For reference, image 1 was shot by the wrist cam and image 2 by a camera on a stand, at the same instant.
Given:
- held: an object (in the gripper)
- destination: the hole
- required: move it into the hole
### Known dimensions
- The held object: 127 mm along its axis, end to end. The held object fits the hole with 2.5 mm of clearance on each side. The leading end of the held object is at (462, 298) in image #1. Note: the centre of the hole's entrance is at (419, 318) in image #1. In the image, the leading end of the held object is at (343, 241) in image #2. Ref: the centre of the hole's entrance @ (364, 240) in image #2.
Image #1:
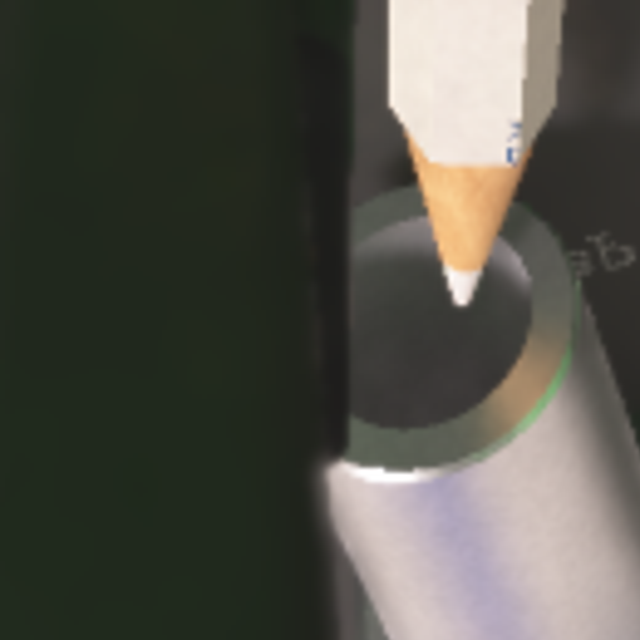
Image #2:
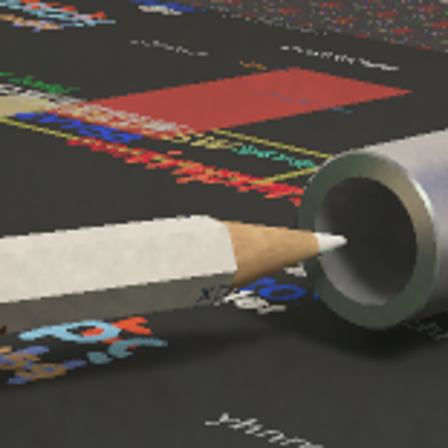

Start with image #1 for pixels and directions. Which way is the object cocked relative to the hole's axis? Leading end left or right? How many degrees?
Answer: left, 15 degrees
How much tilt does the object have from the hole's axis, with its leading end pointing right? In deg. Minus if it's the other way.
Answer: -15
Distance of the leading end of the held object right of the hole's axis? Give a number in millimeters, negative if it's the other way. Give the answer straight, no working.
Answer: 3
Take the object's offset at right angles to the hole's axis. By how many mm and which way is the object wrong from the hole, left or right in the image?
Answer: 3 mm right
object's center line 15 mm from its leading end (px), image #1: (469, 145)
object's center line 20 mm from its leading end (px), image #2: (204, 259)
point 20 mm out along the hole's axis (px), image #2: (258, 269)
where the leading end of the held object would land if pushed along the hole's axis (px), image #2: (344, 240)
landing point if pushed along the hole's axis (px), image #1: (463, 301)
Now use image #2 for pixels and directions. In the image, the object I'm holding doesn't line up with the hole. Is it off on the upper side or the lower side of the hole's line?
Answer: upper
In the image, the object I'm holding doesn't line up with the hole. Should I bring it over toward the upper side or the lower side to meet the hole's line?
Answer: lower
